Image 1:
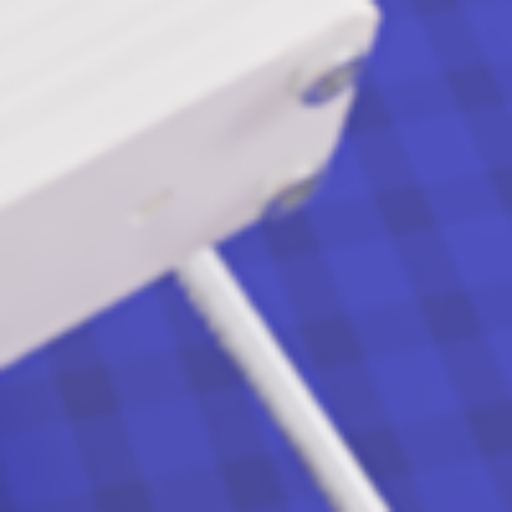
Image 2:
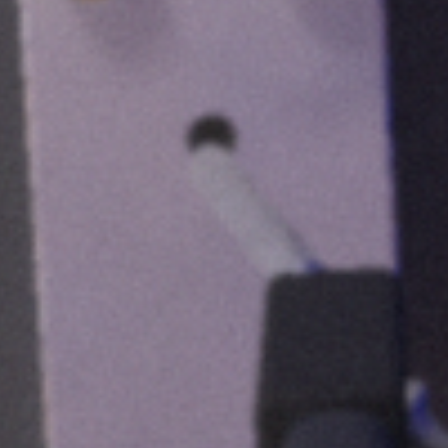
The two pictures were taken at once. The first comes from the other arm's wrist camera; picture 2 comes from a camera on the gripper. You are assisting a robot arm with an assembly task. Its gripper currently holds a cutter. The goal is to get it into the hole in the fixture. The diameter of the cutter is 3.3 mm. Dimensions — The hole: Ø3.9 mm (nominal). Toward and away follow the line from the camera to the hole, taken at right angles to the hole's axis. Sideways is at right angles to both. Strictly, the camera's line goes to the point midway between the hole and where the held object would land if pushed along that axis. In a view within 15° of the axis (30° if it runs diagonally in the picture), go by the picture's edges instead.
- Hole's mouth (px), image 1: (151, 206)
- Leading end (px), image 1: (190, 256)
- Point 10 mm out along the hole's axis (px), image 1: (232, 304)
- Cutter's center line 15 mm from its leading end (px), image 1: (303, 426)
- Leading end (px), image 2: (209, 165)
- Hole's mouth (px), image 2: (212, 139)
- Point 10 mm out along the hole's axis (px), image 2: (211, 183)
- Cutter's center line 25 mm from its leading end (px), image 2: (301, 278)
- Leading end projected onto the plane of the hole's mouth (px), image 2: (209, 142)
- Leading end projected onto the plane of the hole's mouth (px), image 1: (149, 207)
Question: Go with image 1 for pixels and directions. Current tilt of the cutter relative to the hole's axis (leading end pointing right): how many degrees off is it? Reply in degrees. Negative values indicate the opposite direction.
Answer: 6
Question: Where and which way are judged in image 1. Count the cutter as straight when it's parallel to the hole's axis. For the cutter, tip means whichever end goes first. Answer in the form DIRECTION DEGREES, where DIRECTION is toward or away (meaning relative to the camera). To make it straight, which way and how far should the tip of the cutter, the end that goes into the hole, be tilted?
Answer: away 13
